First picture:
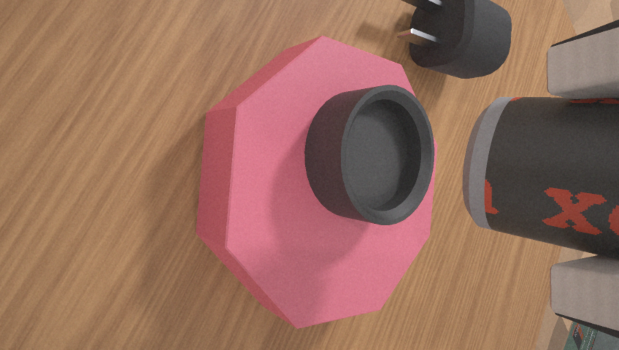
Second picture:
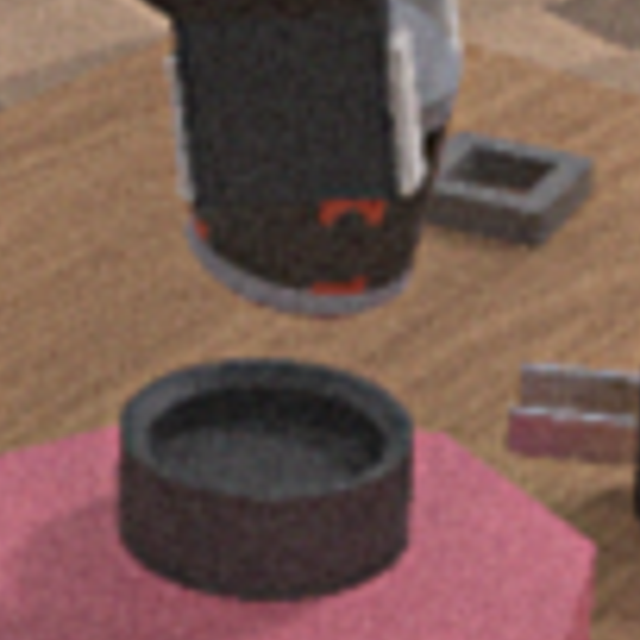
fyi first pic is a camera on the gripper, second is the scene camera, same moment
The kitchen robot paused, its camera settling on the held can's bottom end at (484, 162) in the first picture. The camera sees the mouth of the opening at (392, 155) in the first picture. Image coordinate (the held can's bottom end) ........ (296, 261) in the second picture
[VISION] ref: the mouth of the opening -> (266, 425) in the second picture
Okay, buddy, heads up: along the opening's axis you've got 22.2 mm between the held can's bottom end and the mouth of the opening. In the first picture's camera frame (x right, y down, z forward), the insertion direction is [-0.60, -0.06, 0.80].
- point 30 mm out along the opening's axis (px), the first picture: (515, 158)
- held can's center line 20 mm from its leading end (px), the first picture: (602, 176)
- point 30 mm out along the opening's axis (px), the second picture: (273, 196)
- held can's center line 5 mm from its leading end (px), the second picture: (304, 226)
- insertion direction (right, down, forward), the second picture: [-0.02, 0.95, 0.31]
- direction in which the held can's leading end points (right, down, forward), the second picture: [-0.18, 0.89, 0.42]
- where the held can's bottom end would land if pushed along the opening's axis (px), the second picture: (290, 431)
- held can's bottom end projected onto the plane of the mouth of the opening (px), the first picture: (400, 159)
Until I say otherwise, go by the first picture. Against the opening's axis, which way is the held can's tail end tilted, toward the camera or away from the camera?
away
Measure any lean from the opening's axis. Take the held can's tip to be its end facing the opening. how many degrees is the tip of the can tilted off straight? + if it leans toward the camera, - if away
+10°
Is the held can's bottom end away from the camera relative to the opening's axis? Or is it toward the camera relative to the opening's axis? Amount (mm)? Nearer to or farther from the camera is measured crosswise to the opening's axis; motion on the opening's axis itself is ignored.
away, 3 mm
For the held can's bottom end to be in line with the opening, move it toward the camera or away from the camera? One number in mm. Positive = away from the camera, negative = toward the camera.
-3
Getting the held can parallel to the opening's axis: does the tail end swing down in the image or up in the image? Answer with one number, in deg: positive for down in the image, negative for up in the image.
-5
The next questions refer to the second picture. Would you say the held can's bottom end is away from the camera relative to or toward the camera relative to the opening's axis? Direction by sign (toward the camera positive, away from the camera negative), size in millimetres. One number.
1
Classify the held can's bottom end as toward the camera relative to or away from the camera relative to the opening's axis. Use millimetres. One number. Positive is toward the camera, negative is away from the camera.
1
